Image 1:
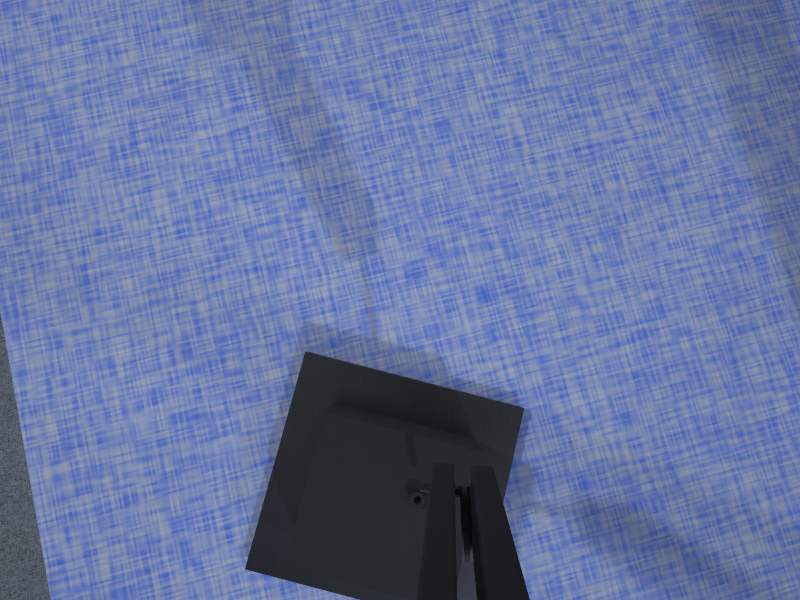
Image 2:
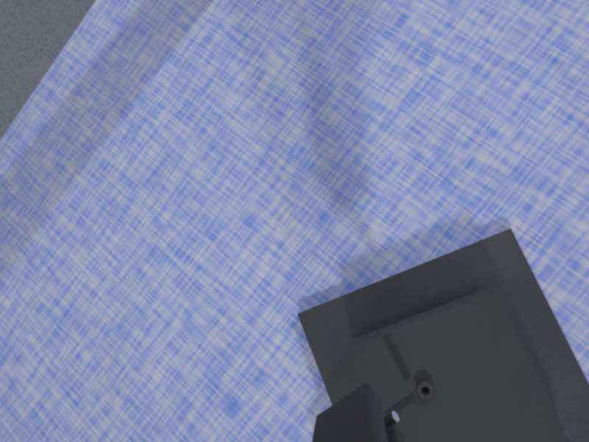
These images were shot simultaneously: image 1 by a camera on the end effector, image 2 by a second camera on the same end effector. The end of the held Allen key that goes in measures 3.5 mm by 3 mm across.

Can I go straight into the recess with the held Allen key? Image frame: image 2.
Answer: Not yet. Swing the held Allen key's back end 20 deg right, pivoting on its tip. Roll it 12 deg clockwise, as seen from its back end. Shift the held Allen key 5.9 mm right and 2.4 mm up in the image. Then push it straight in.
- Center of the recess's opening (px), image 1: (417, 500)
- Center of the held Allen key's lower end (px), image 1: (421, 487)
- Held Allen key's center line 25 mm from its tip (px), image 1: (438, 489)
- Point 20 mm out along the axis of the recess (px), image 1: (420, 519)
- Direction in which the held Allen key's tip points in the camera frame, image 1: [-0.21, 0.37, 0.90]
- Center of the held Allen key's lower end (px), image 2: (410, 397)
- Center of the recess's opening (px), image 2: (425, 391)
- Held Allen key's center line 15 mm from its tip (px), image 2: (396, 407)
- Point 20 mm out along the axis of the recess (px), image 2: (427, 405)
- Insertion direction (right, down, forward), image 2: [0.25, 0.10, 0.96]
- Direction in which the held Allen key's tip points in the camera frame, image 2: [0.57, 0.08, 0.82]
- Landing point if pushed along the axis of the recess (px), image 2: (410, 396)
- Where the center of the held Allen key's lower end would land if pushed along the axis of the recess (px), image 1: (421, 485)
